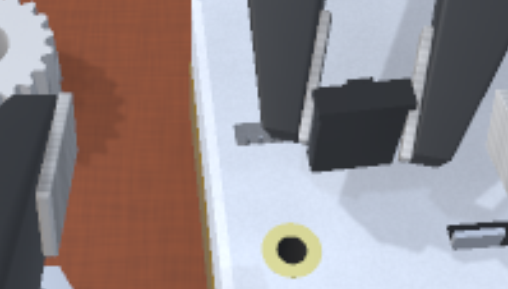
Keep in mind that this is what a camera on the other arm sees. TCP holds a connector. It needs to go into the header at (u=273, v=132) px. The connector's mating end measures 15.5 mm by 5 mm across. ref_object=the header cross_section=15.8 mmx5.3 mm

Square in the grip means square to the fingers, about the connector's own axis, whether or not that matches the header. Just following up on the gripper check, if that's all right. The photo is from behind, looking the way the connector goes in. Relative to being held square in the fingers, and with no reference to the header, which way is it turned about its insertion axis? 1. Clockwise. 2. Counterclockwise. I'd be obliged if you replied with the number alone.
2

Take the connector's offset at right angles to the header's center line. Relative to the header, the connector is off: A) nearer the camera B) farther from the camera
A

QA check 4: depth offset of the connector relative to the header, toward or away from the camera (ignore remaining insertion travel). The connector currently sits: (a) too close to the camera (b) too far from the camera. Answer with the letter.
a

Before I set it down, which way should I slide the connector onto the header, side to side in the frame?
Left
